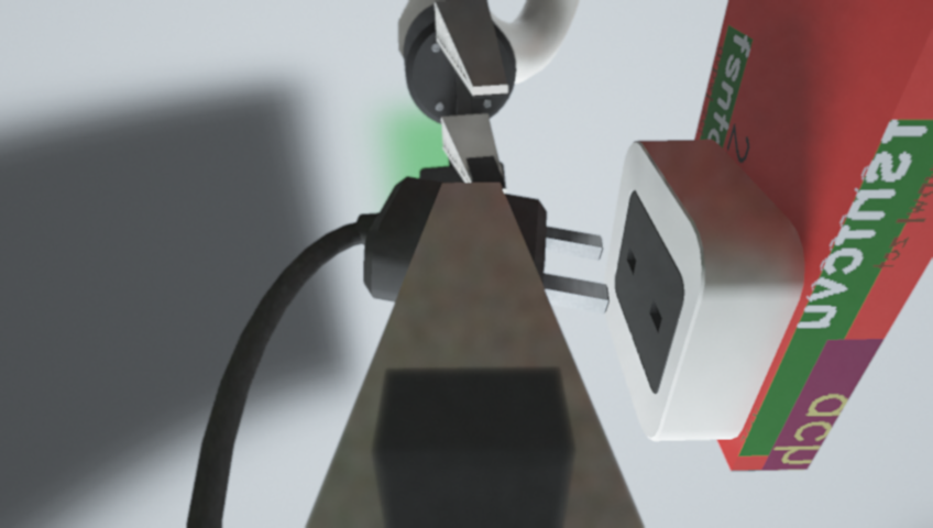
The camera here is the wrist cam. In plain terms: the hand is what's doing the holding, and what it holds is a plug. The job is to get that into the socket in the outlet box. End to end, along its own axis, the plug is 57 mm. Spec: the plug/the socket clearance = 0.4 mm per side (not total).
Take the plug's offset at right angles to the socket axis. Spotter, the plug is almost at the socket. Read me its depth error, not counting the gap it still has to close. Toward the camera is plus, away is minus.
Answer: +1.8 mm
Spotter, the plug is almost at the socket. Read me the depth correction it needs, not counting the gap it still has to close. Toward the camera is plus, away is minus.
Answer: -1.8 mm
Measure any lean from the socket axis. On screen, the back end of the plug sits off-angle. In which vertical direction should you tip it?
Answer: Down
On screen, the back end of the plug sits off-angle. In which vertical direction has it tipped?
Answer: Up
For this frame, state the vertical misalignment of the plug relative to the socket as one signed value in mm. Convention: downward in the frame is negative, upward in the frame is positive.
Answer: +3.7 mm
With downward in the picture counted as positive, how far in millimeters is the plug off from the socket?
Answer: -3.7 mm
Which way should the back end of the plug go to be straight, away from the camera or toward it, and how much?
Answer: Toward the camera, 3 degrees.
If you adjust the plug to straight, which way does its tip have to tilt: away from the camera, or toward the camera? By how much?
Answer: Away from the camera, 3 degrees
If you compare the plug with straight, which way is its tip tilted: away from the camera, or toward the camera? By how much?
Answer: Toward the camera, 3 degrees
